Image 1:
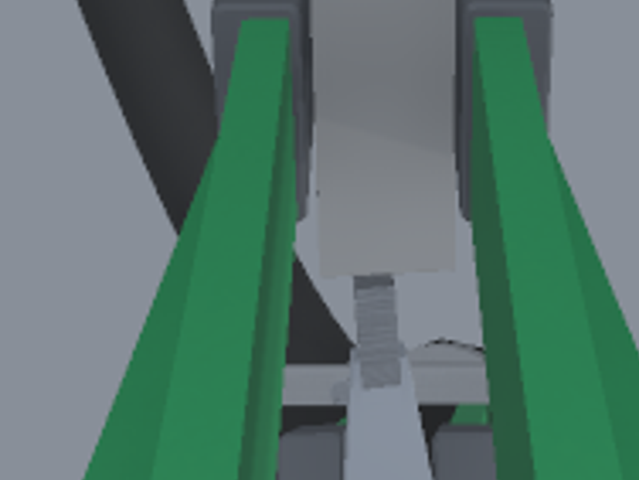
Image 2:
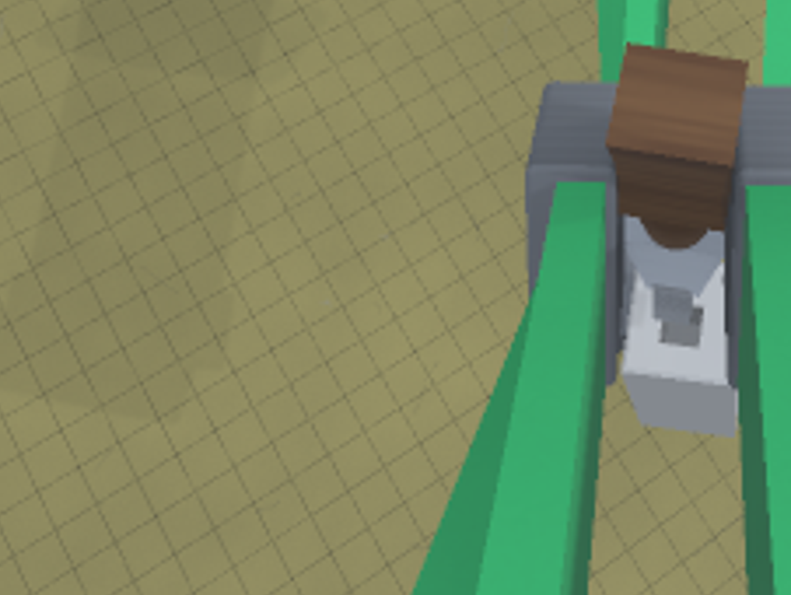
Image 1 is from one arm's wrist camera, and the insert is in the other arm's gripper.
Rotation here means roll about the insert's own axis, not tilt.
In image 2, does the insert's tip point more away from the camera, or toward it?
Away
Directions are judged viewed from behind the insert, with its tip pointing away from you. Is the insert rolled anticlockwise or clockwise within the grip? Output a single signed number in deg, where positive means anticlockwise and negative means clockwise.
-9
